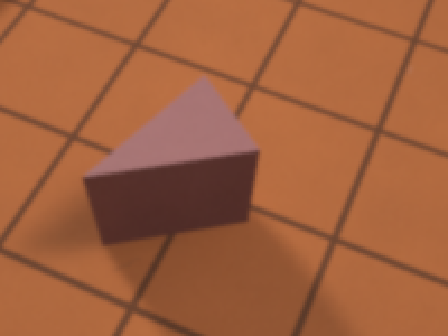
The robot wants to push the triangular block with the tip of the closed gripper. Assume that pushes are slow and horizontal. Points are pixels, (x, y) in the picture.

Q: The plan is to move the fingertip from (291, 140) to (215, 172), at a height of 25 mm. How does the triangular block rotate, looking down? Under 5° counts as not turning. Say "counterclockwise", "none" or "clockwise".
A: clockwise
